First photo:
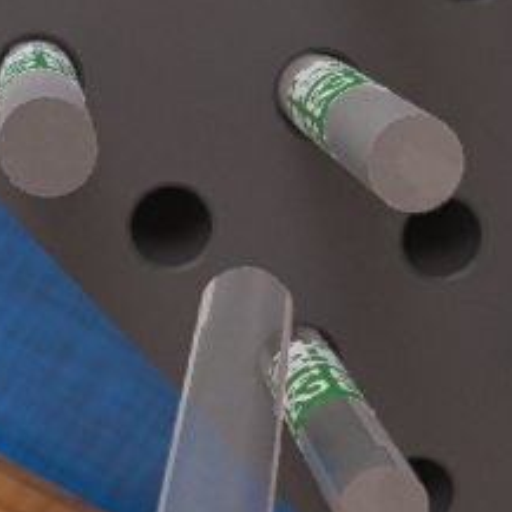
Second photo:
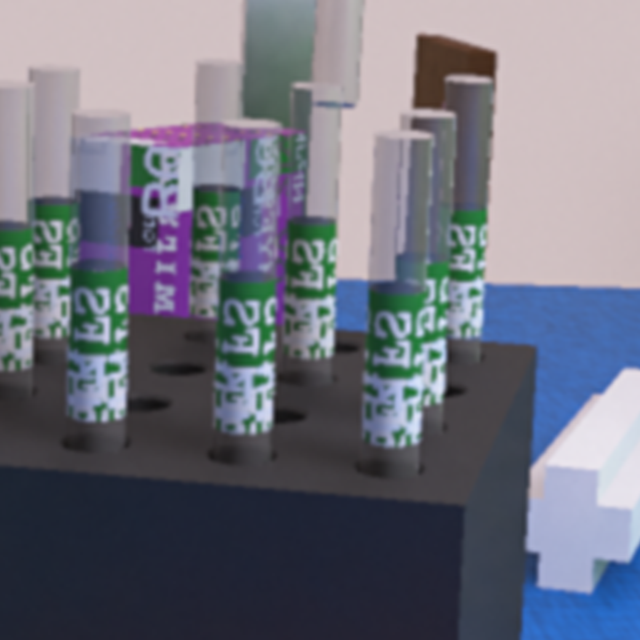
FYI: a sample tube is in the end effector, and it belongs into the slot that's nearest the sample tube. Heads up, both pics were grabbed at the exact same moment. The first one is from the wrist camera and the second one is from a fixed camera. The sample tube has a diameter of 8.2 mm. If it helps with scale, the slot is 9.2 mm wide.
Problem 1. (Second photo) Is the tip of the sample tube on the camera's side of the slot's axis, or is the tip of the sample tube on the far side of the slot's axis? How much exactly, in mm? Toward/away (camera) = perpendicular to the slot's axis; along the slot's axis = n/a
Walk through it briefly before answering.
The second photo: leading end at (333, 105), slot at (333, 346)
The first photo: leading end at (247, 305), slot at (171, 227)
Let g be the gap along the axis, d the offset away from the second photo's camera, and s the offset to the right in the second photo
s ≈ -1.5 mm
In the second photo it looks 40.9 mm out along the axis: 0.97 g + 0.25 d = 40.9
In the first photo it looks 3.2 mm across the axis (right is positive): -0.88 d - 0.48 s = 3.2
Solving: g = 42.9 mm, d = -2.8 mm
Answer: 2.8 mm to the camera's side

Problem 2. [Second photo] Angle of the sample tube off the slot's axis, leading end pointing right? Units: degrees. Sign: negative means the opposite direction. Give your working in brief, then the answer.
Leading end at (333, 105)
10 mm back along its center line: (337, 47)
If it were straight, that would be at (336, 46)
The difference has a component of 1.3 px right
At about 5.92 px/mm, that's 1.3 / 5.92 = 0.2 mm
Its tail end leans asin(0.2 / 10) = 1° that way, so its leading end points left
Answer: -1

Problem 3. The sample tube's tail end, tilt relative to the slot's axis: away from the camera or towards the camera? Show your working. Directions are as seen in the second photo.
If it were straight, the sample tube would be seen about 82° from end-on
It's seen about 98° from end-on
Its tail end leans 98 - 82 = 16° away from the camera, so its leading end points towards the camera
Answer: away
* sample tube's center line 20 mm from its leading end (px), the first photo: (230, 415)
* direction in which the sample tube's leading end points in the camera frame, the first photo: [0.09, -0.49, 0.87]
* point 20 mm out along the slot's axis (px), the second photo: (338, 234)
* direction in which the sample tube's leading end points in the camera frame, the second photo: [-0.05, 0.99, -0.10]
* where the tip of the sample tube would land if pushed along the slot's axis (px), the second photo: (324, 350)
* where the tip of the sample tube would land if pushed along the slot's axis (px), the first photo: (197, 215)
